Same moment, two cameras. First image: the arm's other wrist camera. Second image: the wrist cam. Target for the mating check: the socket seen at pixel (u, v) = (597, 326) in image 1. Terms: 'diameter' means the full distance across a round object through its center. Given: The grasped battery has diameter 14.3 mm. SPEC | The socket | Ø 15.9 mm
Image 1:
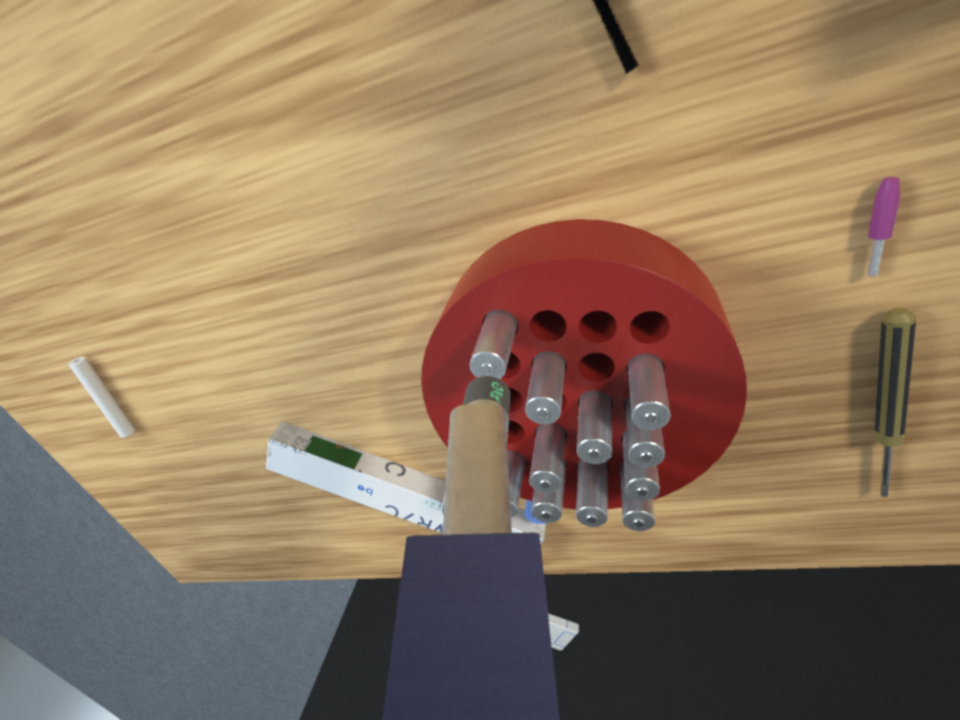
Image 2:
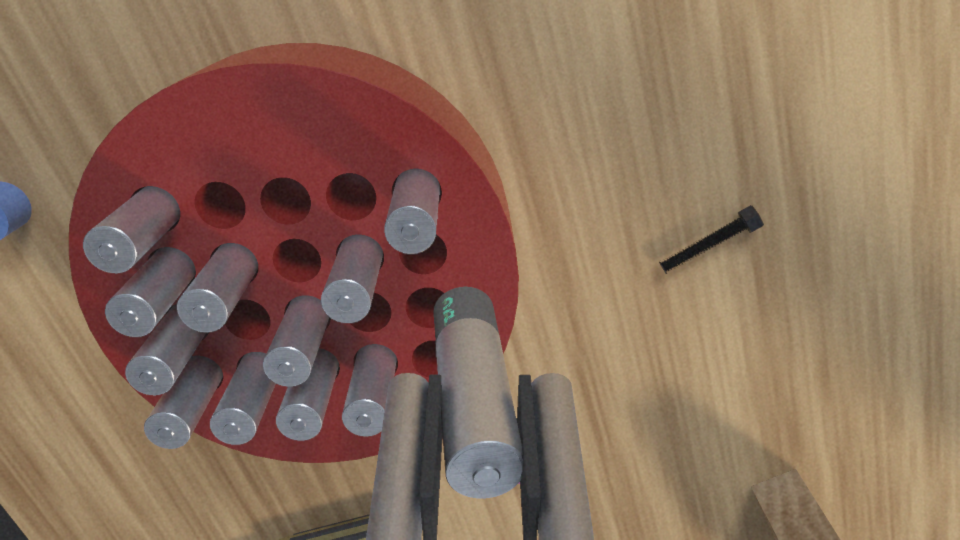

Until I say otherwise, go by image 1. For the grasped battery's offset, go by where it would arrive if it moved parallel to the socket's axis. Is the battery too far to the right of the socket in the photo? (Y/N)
N
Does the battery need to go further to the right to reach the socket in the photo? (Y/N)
Y
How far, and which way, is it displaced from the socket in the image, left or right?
36 mm left
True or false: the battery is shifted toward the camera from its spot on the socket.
True
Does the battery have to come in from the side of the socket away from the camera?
No
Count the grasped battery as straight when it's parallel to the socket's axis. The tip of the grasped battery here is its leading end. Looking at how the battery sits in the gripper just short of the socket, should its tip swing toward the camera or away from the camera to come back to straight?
Its tip should swing 5° toward the camera.
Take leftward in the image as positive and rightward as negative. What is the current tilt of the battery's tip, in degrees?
5°
